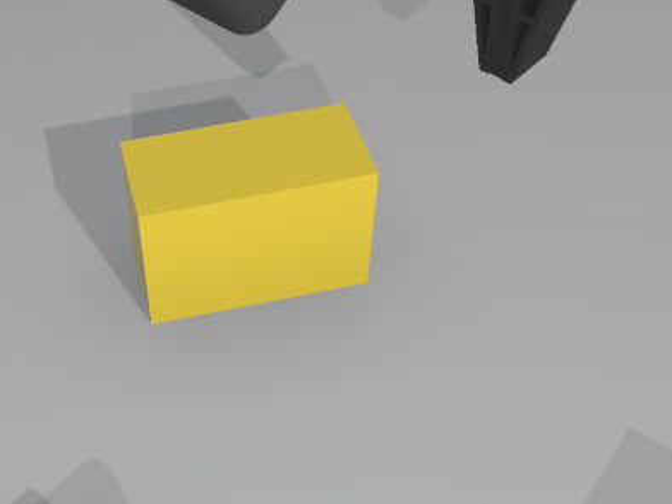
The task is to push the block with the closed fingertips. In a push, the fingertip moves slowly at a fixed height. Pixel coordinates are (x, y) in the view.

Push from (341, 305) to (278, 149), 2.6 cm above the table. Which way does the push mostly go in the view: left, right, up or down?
up

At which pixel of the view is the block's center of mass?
(246, 214)

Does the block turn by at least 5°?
Yes.
